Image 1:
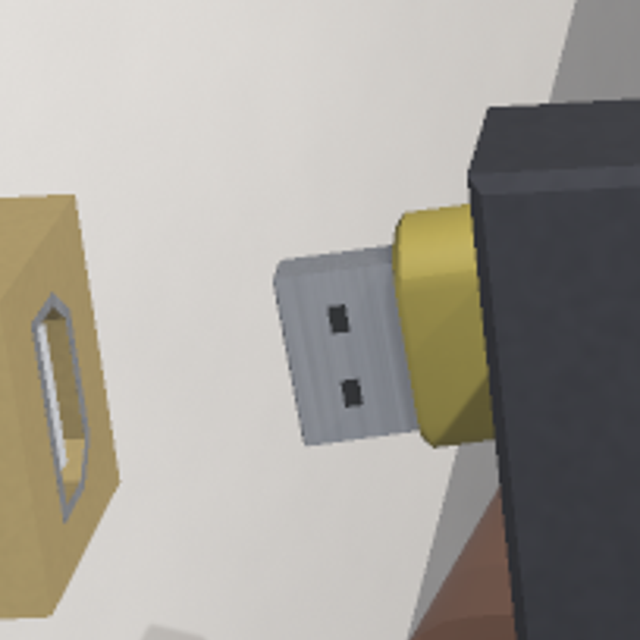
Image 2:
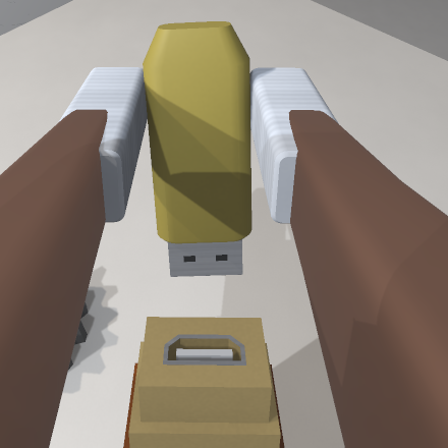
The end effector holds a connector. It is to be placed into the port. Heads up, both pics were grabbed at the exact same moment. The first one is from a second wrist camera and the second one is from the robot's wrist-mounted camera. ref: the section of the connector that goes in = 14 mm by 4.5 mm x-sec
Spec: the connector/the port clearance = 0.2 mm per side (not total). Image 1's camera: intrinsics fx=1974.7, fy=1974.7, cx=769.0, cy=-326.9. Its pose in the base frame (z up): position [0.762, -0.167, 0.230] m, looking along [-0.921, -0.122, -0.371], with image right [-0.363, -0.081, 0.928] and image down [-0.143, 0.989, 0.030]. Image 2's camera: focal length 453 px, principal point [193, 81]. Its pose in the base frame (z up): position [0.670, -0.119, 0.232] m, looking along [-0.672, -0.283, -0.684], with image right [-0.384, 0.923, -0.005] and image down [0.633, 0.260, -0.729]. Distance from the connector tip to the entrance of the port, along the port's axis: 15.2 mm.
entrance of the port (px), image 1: [63, 398]
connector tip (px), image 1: [292, 347]
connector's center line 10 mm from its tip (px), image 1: [425, 329]
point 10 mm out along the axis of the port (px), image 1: [201, 391]
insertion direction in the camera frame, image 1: [-1.00, 0.06, 0.01]
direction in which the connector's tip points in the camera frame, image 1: [-0.99, 0.12, -0.04]
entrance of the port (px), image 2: [204, 349]
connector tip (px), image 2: [206, 268]
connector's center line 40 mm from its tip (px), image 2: [196, 75]
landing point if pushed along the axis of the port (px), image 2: [205, 324]
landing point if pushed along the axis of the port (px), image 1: [90, 358]
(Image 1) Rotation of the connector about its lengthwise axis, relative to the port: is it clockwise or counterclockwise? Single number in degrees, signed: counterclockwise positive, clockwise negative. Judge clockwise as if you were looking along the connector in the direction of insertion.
0
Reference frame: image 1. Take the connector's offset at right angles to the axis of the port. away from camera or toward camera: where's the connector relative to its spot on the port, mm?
away from camera, 5 mm
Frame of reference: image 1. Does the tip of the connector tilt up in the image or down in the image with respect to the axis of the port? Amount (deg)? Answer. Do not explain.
down, 4°
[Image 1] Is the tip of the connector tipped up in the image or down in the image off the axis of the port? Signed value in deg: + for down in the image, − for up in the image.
4
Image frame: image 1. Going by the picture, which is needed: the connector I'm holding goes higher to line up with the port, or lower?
lower
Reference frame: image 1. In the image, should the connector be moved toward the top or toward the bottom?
Bottom
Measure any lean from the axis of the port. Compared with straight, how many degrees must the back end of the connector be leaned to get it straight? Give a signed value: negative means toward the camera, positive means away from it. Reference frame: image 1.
-2°
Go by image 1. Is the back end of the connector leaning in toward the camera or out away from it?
away
